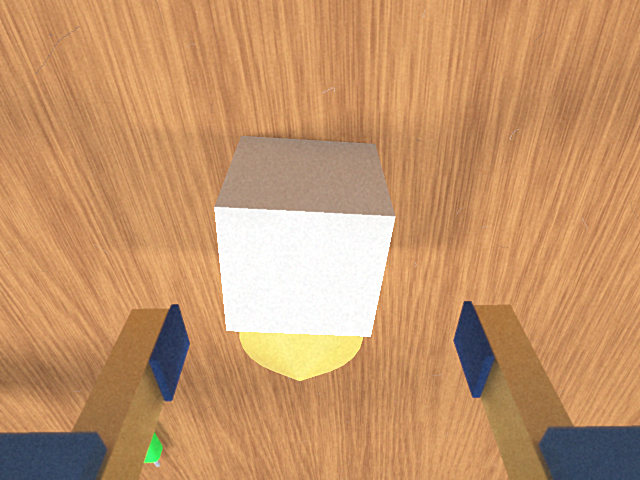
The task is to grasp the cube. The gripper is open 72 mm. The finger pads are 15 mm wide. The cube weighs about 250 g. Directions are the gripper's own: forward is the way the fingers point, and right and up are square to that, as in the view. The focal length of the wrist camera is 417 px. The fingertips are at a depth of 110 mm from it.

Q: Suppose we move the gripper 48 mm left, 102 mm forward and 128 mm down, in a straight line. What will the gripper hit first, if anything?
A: The cube

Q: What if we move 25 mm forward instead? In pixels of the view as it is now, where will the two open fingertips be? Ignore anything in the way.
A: (205, 263) and (435, 261)

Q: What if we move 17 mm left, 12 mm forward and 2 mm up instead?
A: (134, 286) and (386, 283)

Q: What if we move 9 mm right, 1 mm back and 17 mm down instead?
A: (227, 368) and (479, 365)

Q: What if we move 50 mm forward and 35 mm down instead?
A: (233, 290) and (408, 288)

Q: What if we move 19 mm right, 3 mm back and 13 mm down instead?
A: (260, 362) and (521, 359)

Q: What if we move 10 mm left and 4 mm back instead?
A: (142, 335) and (423, 332)

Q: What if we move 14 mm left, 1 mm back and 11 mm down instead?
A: (144, 353) and (402, 350)
